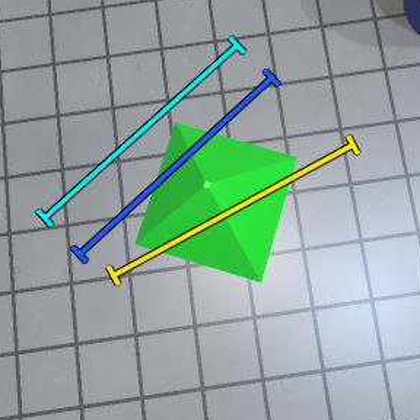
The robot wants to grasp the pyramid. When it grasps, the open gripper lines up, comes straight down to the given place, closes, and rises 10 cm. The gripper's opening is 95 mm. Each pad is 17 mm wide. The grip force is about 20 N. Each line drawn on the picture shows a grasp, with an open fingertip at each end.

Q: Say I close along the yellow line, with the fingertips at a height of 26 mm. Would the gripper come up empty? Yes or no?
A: Yes
